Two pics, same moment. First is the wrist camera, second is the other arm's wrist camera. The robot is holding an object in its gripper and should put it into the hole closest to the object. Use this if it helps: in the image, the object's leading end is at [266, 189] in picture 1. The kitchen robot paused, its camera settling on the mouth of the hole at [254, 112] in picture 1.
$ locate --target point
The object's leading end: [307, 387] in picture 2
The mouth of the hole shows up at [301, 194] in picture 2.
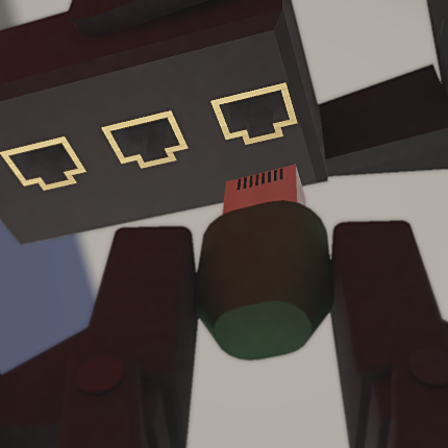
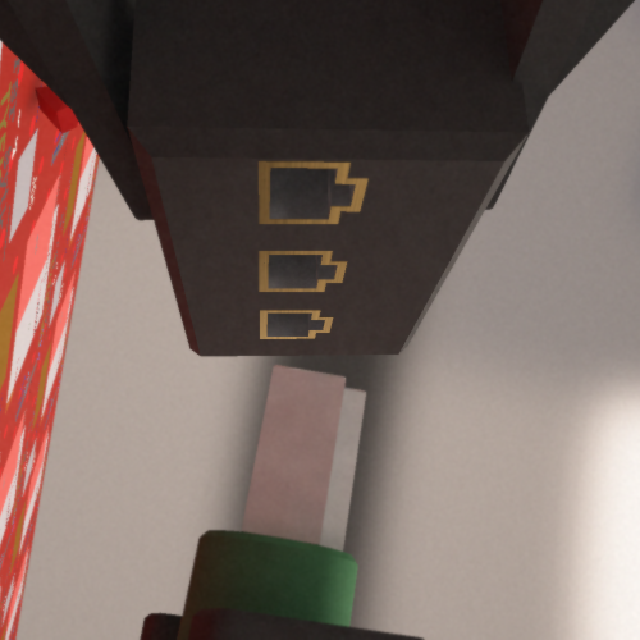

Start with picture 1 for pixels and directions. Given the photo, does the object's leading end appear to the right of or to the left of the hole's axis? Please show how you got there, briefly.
Leading end at [266, 189], hole at [254, 112]
Gap along the axis ≈ 22.0 mm
Pushed straight in, it lands at [265, 109]
Its miss has a component of 10.4 px to the right
Scale that way ≈ 5.36 px/mm
Offset = 10.4 / 5.36 = 1.9 mm
Final answer: right
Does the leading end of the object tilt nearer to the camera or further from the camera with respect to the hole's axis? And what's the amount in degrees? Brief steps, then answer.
If it were straight, the object would be seen about 42° from end-on
It's seen about 31° from end-on
Its tail end leans 42 - 31 = 11° nearer to the camera, so its leading end points further from the camera
Final answer: further, 11°
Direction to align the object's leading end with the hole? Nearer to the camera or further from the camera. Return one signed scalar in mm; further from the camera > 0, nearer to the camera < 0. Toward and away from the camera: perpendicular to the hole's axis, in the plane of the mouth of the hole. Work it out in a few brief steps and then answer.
Picture 1: leading end at [266, 189], hole at [254, 112]
Picture 2: leading end at [307, 387], hole at [301, 194]
Let g be the gap along the axis, d the offset away from picture 1's camera, and s the offset to the right in picture 1
s ≈ 1.9 mm
In picture 1 it looks 12.3 mm out along the axis: 0.58 g + 0.81 d - 0.01 s = 12.3
In picture 2 it looks 18.5 mm out along the axis: 0.88 g + 0.15 d - 0.44 s = 18.5
Solving: g = 22.1 mm, d = -0.6 mm
Final answer: 0.6
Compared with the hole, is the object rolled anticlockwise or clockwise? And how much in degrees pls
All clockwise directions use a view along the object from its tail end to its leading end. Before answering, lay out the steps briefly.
Across its leading end, its midline runs from [232, 197] to [300, 180]
Matched to the hole, that would run from [232, 197] to [300, 181]
So it's rolled about 1° anticlockwise
Final answer: anticlockwise, 1°
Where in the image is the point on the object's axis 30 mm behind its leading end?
[262, 312]
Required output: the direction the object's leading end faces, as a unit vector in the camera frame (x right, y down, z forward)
[0.03, -0.59, 0.81]
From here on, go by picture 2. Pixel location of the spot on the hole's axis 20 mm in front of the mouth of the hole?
[305, 373]
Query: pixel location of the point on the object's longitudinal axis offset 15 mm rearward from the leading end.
[279, 547]
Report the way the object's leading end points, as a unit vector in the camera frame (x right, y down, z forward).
[0.16, -0.91, 0.39]
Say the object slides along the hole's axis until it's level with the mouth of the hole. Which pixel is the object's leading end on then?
[302, 186]
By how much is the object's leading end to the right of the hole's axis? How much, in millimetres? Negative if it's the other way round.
0.2
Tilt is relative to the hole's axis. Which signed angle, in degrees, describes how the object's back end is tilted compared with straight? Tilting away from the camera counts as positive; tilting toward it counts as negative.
-2°
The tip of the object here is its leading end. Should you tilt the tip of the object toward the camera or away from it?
toward
